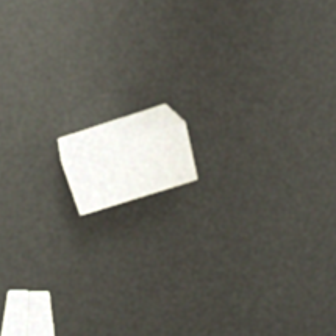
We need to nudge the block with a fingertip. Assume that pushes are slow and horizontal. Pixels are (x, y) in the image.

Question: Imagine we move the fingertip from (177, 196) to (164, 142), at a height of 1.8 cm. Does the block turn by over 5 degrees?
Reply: Yes.
